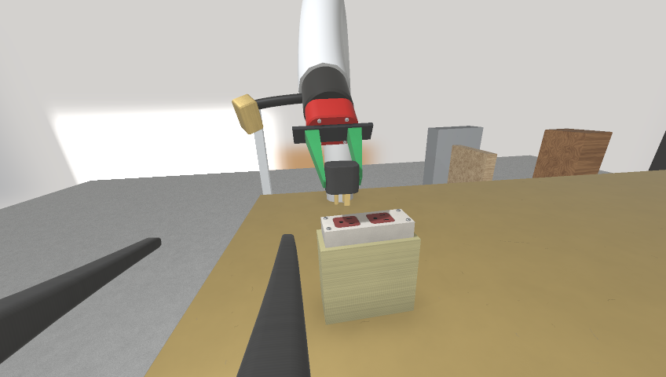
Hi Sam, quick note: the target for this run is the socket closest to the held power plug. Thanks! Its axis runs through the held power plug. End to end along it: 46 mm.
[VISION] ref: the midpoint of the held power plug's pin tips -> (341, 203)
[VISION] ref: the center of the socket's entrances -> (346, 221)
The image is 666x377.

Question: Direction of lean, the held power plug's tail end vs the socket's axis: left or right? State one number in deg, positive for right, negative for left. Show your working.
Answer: Tip at (341, 203)
30 mm back along its center line: (341, 178)
If it were straight, that would be at (340, 178)
The difference has a component of 0.7 px right
At about 0.92 px/mm, that's 0.7 / 0.92 = 0.8 mm
Its tail end leans asin(0.8 / 30) = 2° that way, so its tip points left
Answer: +2
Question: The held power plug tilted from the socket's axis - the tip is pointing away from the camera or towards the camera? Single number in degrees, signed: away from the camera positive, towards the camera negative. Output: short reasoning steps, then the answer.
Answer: If it were straight, the held power plug would be seen about 68° from end-on
It's seen about 67° from end-on
Its tail end leans 68 - 67 = 1° towards the camera, so its tip points away from the camera
Answer: +1
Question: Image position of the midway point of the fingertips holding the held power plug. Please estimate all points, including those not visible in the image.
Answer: (342, 183)
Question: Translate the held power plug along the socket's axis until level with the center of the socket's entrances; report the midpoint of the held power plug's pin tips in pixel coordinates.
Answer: (342, 221)
